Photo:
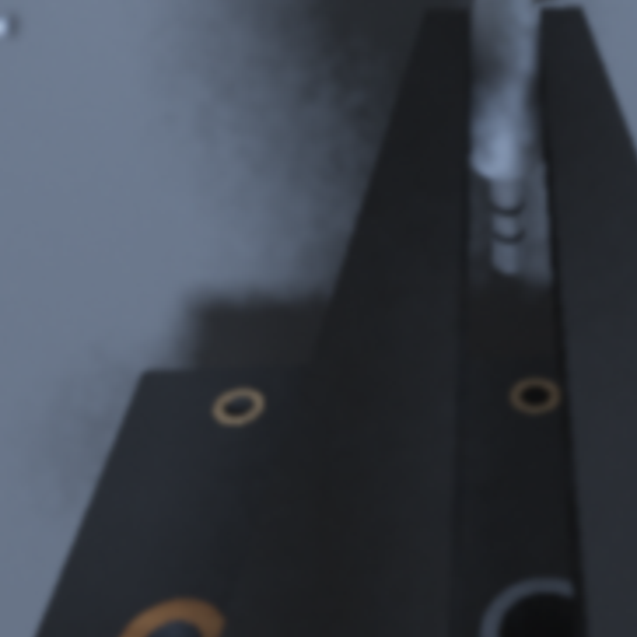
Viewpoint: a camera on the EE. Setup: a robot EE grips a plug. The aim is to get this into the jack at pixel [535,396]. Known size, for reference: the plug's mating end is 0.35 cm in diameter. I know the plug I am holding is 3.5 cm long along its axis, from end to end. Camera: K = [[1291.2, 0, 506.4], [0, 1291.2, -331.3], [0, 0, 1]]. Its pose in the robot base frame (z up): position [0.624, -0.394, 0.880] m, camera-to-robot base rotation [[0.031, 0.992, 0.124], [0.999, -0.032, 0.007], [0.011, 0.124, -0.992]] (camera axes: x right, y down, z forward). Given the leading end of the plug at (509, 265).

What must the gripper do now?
Swing the plug's back end 7.0 degrees further from the camera, pivoting on its leading end. Shift the plug 2.5 mm to the right and 13.6 mm further from the camera. Then slide it straight in.
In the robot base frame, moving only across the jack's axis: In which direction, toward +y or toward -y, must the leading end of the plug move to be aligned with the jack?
+y
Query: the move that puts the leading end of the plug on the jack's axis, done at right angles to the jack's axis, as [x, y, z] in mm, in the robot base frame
[0.0, 2.6, -13.6]
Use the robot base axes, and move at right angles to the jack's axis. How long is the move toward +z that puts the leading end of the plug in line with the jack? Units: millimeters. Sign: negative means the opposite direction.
-13.6
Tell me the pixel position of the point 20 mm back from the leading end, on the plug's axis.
(506, 108)
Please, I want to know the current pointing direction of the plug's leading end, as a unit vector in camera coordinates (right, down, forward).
[0.02, 0.97, 0.24]
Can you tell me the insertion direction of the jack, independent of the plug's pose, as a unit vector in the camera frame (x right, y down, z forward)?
[0.03, 0.99, 0.12]
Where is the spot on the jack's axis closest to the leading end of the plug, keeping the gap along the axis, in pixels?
(529, 200)
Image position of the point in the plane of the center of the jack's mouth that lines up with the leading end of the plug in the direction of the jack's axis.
(516, 477)
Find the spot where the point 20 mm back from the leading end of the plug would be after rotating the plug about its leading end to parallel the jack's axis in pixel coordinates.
(504, 97)
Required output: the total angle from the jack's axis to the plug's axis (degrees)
7.0
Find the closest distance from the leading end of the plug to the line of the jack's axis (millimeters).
13.8
